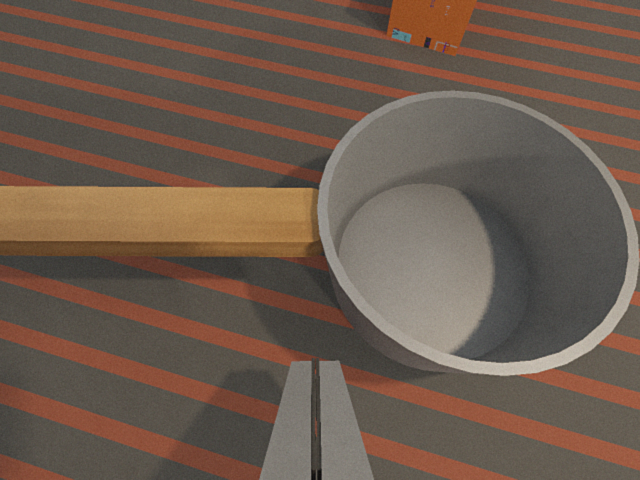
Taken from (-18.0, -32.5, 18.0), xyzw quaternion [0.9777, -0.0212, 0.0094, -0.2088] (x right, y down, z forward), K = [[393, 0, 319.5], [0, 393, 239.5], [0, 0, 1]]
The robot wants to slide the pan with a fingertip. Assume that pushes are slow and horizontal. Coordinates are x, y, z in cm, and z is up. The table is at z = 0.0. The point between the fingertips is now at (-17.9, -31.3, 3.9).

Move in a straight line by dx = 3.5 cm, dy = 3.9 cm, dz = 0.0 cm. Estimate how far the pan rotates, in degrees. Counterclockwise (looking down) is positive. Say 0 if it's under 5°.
0

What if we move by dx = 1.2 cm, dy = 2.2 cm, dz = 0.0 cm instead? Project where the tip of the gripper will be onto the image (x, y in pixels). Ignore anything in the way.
(345, 309)

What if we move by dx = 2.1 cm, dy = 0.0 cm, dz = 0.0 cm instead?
(376, 373)
